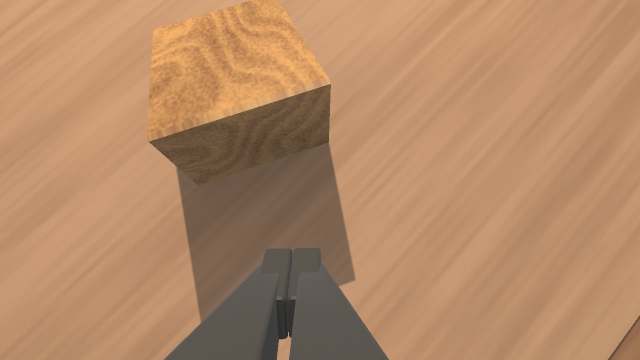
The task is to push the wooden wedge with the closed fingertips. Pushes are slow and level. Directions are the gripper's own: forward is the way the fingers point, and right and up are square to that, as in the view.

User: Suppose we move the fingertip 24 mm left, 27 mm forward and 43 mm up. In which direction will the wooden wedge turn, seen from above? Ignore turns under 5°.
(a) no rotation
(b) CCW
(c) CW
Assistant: c
